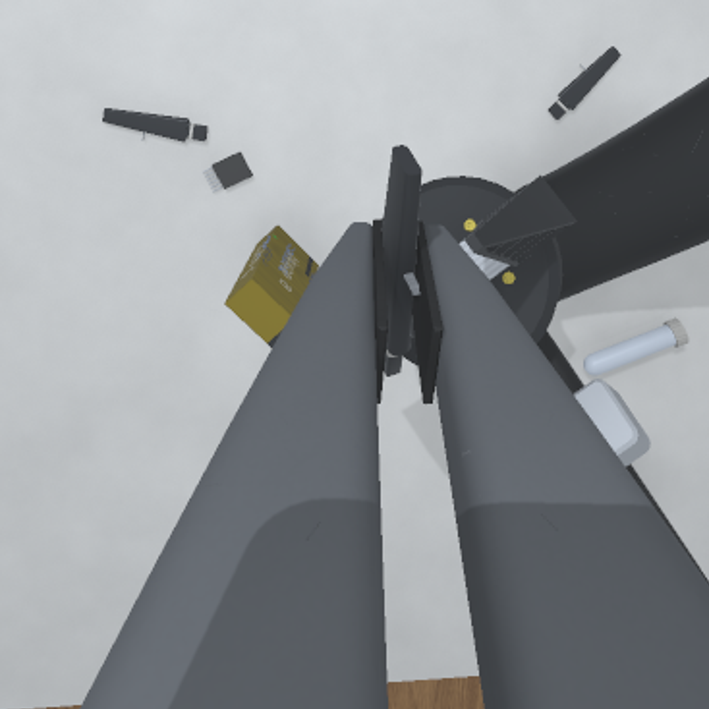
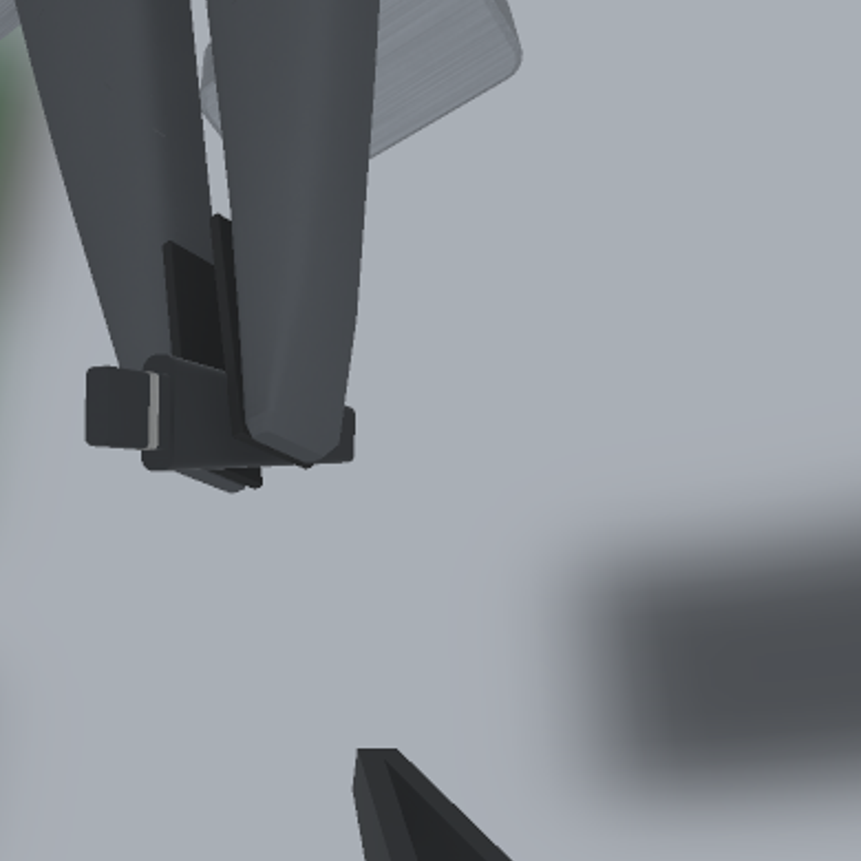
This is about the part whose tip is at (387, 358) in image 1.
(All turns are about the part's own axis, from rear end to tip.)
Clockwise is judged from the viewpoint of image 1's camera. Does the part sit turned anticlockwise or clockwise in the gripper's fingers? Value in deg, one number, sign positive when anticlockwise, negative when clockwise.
+18

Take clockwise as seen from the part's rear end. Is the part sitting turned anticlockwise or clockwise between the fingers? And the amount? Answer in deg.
Anticlockwise, 18°
